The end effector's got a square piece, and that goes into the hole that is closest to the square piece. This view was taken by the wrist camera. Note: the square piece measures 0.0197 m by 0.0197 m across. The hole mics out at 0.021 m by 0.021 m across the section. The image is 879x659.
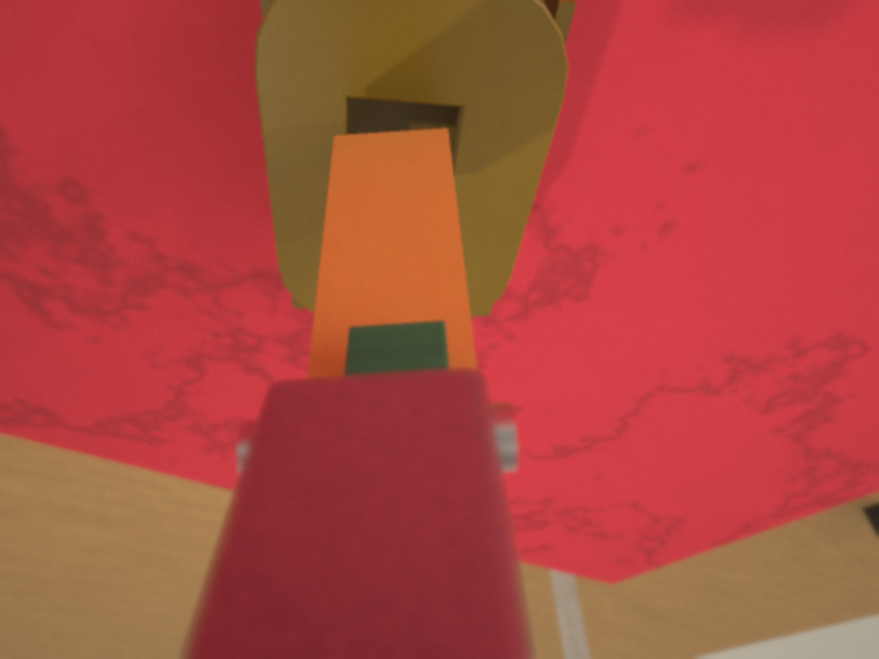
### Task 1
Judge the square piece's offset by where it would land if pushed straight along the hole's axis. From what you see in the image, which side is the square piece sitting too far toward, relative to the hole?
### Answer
The left
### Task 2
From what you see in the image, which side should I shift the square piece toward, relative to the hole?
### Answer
The right
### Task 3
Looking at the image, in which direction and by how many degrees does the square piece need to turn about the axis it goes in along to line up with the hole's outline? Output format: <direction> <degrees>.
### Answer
clockwise 9.1
